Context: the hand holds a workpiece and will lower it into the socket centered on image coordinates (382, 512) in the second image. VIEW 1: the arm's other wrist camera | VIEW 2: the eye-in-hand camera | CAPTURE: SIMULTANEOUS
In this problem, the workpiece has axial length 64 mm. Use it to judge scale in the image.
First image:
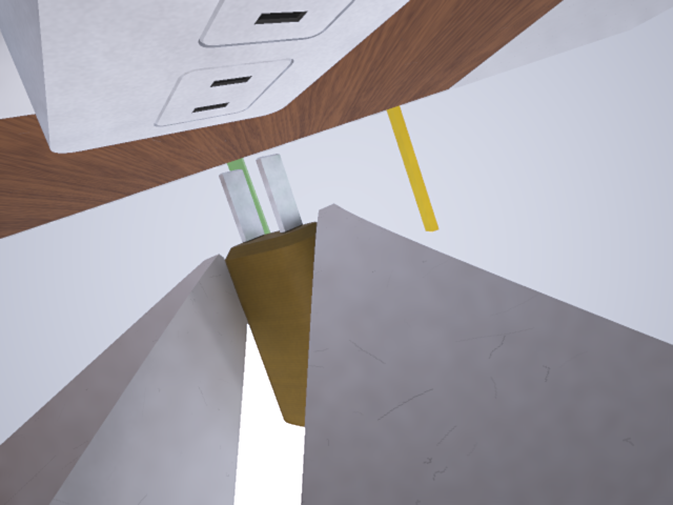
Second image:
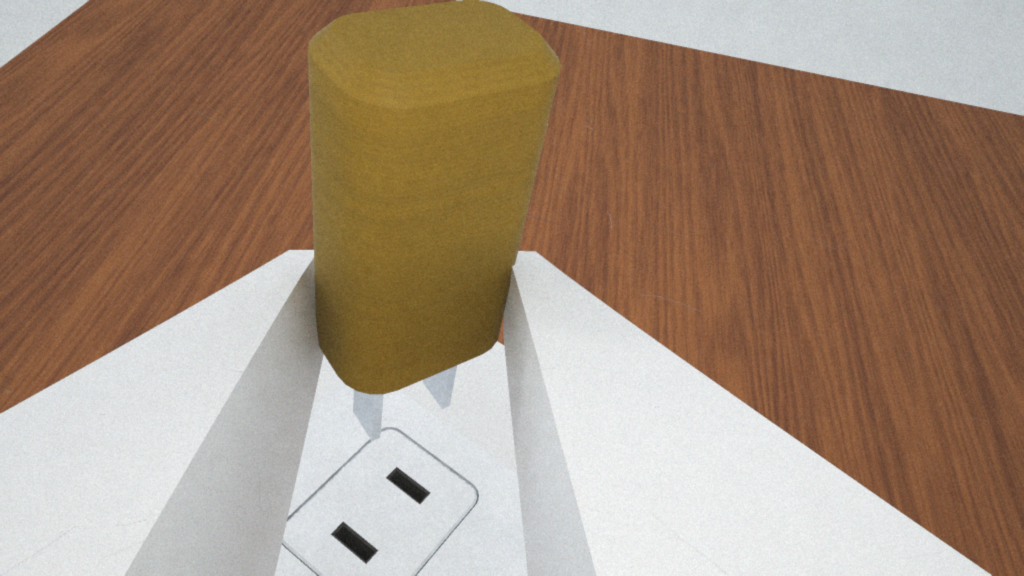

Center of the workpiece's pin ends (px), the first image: (248, 163)
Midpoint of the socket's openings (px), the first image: (220, 95)
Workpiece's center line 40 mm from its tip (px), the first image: (304, 326)
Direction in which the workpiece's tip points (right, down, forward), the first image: [-0.30, -0.94, -0.16]
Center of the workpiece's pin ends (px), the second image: (402, 410)
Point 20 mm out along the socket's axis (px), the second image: (383, 448)
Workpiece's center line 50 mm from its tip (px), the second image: (429, 148)
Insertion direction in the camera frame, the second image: [-0.13, 0.68, 0.72]
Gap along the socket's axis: 12 mm
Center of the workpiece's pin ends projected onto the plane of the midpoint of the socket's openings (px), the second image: (400, 449)
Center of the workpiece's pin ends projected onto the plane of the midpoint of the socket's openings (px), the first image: (228, 110)
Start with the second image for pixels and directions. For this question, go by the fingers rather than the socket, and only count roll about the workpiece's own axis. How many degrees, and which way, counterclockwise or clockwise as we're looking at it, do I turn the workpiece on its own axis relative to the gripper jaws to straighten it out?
31.7 degrees clockwise
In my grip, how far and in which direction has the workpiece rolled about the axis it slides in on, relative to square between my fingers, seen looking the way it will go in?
31.7° counterclockwise
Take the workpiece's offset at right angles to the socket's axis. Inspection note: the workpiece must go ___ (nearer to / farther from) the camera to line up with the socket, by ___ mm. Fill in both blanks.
Nearer to, 12 mm
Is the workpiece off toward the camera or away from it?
away
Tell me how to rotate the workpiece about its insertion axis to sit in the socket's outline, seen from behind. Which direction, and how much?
Counterclockwise, 19.6 degrees
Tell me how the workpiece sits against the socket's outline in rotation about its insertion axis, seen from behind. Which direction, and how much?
Clockwise, 19.6 degrees
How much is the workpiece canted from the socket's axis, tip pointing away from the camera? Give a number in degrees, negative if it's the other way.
-2.3
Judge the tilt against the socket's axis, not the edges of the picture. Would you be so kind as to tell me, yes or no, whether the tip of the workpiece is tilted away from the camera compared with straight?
No
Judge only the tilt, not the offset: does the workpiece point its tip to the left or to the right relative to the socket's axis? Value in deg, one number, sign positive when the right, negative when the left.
-1.8
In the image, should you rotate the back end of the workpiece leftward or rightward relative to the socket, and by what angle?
Leftward, 1.8°
